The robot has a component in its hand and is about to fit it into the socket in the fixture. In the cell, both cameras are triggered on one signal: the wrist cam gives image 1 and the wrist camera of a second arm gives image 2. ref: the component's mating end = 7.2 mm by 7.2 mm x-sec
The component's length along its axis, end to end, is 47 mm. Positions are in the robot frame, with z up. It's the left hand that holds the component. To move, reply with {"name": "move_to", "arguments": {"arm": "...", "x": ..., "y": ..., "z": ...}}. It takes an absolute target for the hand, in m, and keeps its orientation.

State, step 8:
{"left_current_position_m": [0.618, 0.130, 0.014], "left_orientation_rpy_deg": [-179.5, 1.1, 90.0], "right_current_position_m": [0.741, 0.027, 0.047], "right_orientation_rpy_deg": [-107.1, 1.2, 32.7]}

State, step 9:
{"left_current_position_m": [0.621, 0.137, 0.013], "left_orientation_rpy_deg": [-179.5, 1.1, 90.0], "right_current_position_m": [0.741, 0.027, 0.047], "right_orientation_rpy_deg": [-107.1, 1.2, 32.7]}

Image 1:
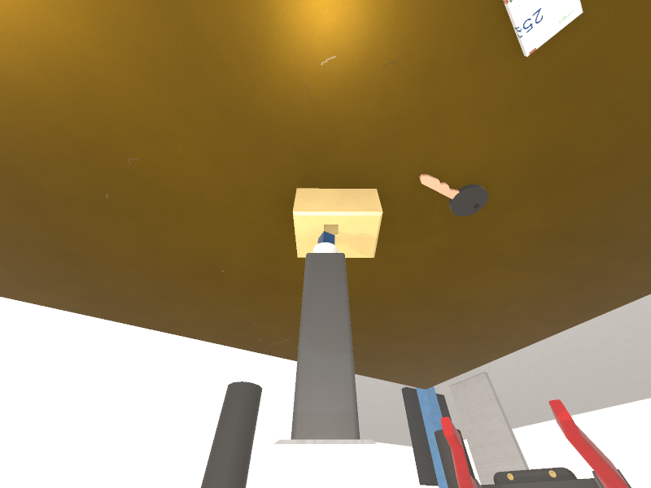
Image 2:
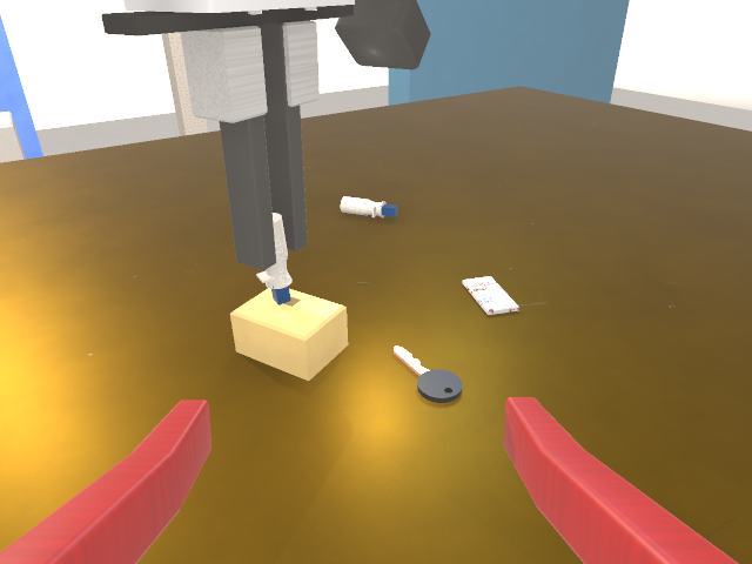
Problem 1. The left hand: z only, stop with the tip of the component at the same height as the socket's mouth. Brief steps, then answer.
Now at [0.621, 0.137, 0.013]
Move by [0.000, 0.000, -0.002]
x: 0.621 + 0.000 = 0.621
y: 0.137 + 0.000 = 0.137
z: 0.013 - 0.002 = 0.011
Answer: {"name": "move_to", "arguments": {"arm": "left", "x": 0.621, "y": 0.137, "z": 0.011}}
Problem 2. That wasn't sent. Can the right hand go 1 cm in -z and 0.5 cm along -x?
{"name": "move_to", "arguments": {"arm": "right", "x": 0.736, "y": 0.027, "z": 0.037}}
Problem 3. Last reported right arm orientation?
[-107.1, 1.2, 32.7]
